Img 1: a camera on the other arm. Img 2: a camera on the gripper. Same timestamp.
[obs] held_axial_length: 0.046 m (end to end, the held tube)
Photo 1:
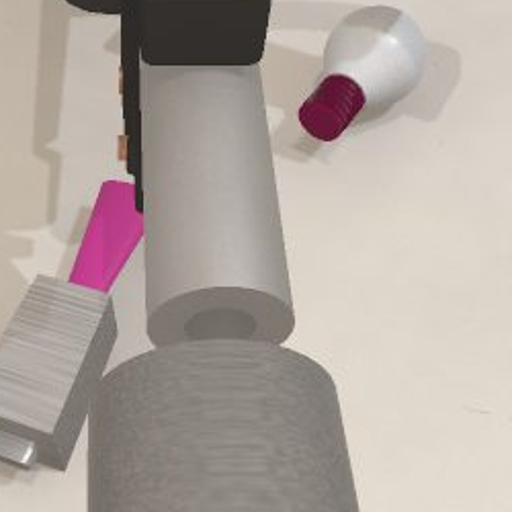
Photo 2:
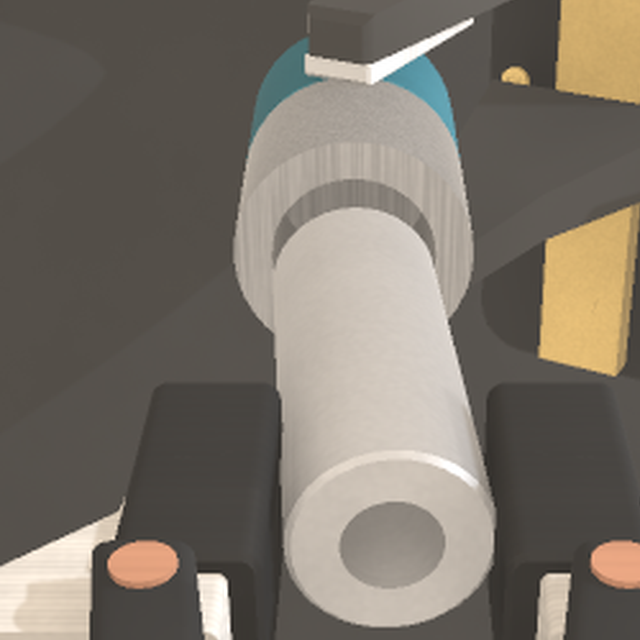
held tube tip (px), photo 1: (220, 327)
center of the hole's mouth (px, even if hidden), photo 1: (211, 408)
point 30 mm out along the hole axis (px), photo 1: (193, 197)
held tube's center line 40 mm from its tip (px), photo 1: (199, 77)
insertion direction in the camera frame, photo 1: [0.00, 0.77, -0.64]
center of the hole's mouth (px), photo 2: (354, 256)
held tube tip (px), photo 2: (354, 283)
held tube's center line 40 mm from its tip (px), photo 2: (386, 502)
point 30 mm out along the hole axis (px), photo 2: (354, 396)
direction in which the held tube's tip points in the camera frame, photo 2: [-0.08, -0.53, 0.84]
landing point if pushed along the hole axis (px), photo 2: (354, 241)
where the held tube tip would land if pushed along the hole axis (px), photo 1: (228, 407)
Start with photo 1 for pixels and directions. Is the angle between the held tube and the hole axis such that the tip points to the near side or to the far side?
far side
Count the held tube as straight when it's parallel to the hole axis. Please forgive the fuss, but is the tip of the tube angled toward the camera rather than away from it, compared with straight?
No
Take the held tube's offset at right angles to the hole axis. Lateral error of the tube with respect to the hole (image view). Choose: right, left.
Right
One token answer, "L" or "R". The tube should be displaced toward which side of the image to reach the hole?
L
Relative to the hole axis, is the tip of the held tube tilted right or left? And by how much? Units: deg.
left, 1°
